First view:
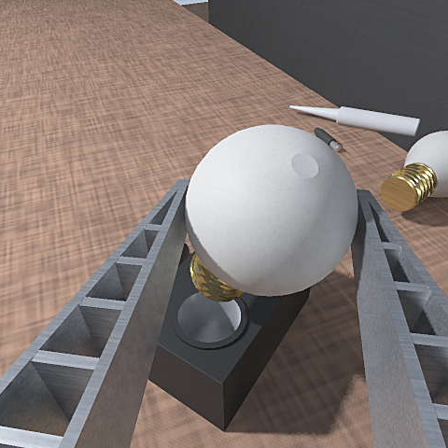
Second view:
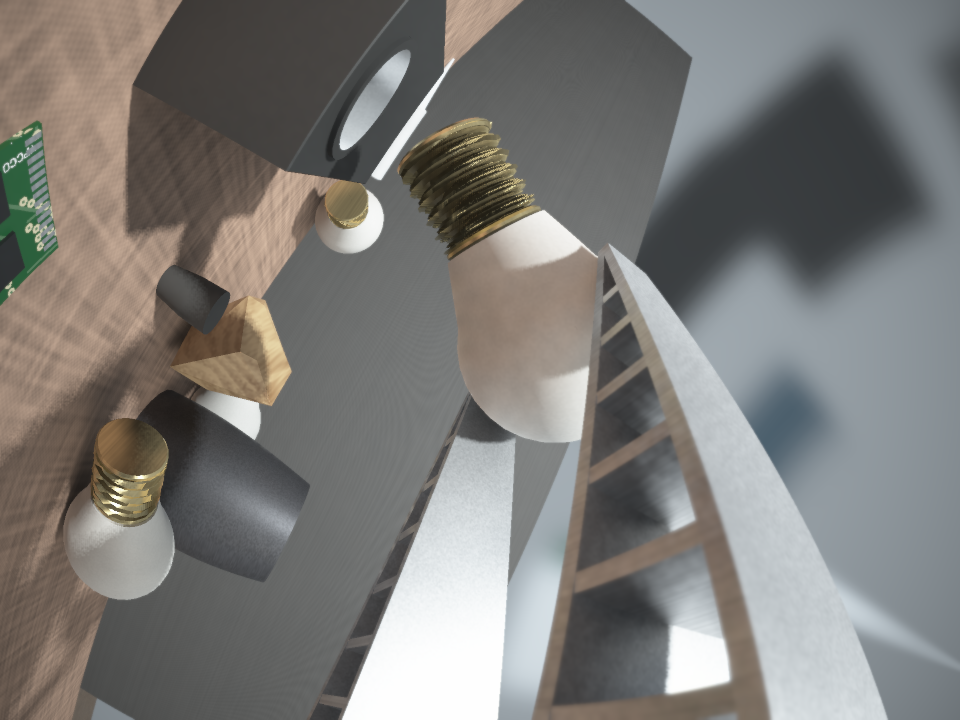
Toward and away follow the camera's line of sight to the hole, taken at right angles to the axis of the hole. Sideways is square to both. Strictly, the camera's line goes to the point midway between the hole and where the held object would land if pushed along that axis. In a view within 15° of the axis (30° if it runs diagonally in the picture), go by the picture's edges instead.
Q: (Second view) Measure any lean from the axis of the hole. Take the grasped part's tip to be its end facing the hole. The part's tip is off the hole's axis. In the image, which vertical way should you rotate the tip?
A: Down
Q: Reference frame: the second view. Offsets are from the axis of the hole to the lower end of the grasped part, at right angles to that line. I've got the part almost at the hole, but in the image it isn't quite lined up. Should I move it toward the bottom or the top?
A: top
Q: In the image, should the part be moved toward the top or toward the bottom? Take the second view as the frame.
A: Top
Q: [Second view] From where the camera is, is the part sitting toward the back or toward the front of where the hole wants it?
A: back
